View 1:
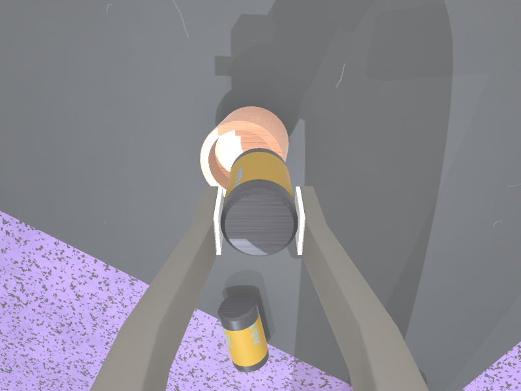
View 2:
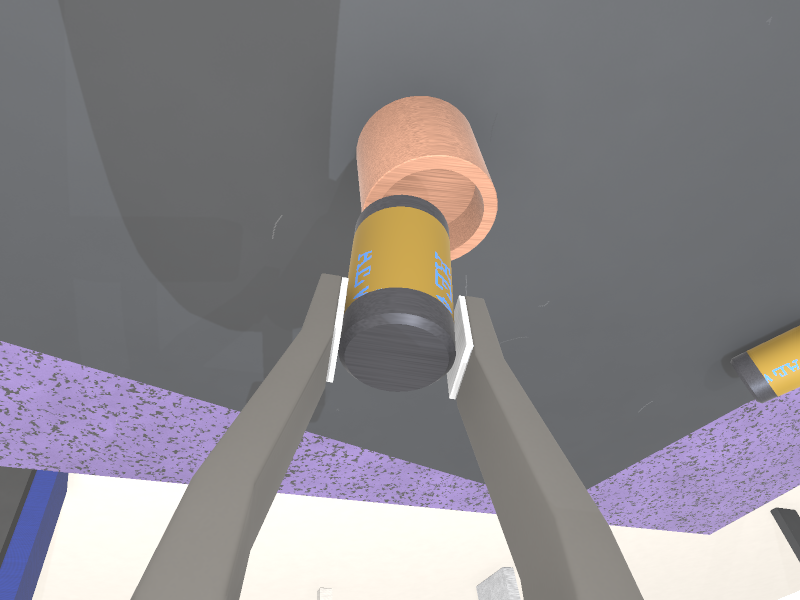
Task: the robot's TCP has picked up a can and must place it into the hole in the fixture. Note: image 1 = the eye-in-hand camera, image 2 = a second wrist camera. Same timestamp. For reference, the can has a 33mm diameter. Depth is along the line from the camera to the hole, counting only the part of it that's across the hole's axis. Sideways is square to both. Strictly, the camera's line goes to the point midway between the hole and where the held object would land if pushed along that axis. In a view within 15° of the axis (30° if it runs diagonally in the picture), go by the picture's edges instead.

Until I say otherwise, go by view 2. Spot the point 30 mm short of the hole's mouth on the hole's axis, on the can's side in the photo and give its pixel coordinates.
[443, 269]
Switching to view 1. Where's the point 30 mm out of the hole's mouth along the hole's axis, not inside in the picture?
[230, 182]
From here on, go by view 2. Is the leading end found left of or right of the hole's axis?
Left
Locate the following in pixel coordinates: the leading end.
[402, 231]
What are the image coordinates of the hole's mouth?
[430, 215]
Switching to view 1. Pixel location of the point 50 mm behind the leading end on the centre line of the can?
[259, 216]
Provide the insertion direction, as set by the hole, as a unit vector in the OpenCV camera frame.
[0.14, -0.41, 0.90]
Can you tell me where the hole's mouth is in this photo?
[241, 163]
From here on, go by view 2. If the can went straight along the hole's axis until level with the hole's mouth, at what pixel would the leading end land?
[398, 208]
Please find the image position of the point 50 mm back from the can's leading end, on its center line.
[397, 335]
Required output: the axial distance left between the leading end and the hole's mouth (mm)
13 mm
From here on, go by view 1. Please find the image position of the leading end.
[259, 175]
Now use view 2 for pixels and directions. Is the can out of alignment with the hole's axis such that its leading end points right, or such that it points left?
Right
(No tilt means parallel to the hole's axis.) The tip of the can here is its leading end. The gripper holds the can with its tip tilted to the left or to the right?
The tip is tilted to the right.
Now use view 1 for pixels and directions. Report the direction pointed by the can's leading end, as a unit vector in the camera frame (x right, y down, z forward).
[0.00, -0.41, 0.91]
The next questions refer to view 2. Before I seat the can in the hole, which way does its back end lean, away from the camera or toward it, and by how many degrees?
Toward the camera, by 3.1 degrees.
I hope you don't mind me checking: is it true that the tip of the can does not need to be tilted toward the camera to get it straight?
No
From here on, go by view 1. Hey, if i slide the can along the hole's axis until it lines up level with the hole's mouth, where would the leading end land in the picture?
[262, 167]
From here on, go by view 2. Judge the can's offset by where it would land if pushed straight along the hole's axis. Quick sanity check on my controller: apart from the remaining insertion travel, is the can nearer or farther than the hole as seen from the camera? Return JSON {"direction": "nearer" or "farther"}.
{"direction": "nearer"}
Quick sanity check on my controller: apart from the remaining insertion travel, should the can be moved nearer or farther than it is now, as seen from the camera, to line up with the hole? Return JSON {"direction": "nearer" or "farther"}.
{"direction": "farther"}
